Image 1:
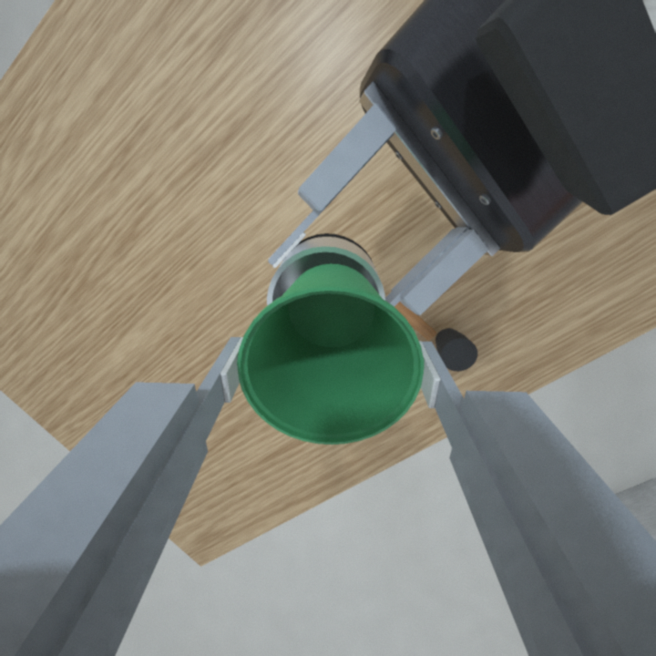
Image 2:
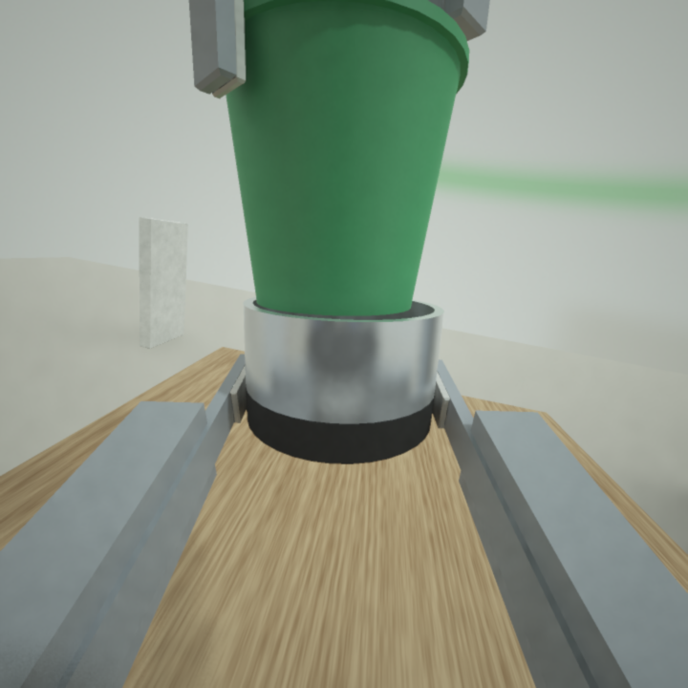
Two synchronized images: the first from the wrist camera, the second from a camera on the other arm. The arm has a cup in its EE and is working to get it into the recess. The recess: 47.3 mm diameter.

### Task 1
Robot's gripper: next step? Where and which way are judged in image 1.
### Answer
It's lined up and straight, so push it straight in.
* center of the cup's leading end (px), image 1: (331,308)
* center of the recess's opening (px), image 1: (326,306)
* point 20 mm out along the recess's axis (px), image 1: (324,325)
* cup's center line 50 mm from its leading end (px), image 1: (330,372)
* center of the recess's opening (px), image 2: (343,303)
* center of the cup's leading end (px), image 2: (334,302)
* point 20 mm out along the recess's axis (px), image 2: (347,224)
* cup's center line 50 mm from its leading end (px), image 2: (341,82)
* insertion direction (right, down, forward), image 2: [-0.04, 0.97, 0.25]
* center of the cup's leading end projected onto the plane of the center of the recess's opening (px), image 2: (334,303)
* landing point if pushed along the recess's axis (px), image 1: (331,308)
